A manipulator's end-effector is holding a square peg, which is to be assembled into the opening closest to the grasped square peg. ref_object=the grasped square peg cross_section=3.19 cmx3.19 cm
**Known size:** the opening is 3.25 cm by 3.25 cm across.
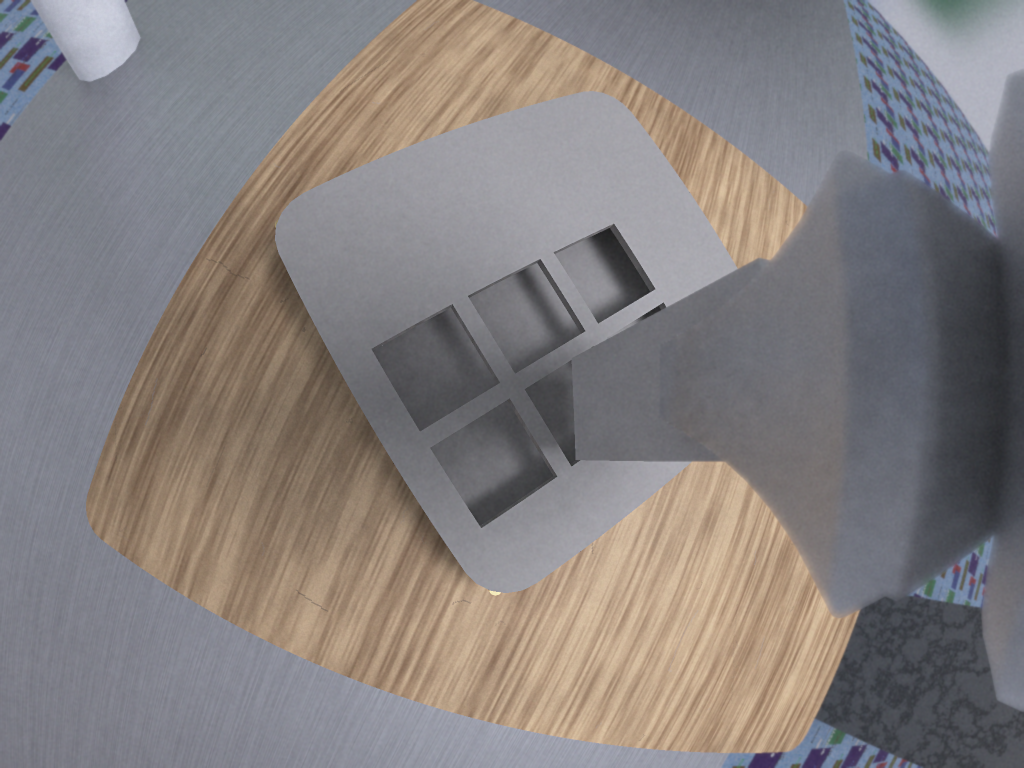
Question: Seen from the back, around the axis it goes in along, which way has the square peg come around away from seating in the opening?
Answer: Clockwise
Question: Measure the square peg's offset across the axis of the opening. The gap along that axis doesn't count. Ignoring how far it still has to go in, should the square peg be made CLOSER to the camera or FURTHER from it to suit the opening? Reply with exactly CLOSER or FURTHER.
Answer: CLOSER
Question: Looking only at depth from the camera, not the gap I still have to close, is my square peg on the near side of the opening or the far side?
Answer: It's on the far side.
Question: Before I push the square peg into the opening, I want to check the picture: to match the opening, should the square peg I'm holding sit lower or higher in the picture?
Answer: higher
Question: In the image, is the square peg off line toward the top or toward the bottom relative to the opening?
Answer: Toward the bottom
